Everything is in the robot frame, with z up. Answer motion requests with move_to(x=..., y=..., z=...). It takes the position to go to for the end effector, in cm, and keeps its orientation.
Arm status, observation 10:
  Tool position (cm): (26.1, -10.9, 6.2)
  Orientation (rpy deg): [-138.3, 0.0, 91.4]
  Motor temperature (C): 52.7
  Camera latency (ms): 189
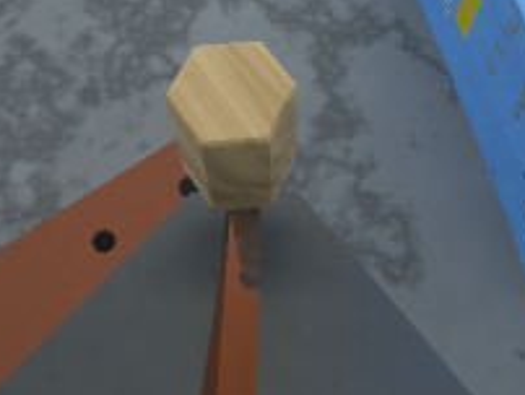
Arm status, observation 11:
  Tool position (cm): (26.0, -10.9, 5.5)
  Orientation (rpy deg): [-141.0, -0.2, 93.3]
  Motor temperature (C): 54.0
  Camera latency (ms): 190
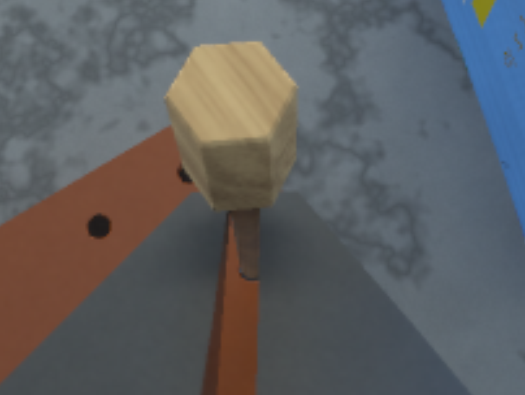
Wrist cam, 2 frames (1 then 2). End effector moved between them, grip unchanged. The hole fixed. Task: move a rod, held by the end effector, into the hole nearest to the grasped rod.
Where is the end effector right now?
(26.0, -10.9, 5.5)
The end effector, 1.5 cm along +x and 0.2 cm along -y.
move_to(x=27.5, y=-11.1, z=5.5)
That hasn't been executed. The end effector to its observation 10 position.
move_to(x=26.1, y=-10.9, z=6.2)
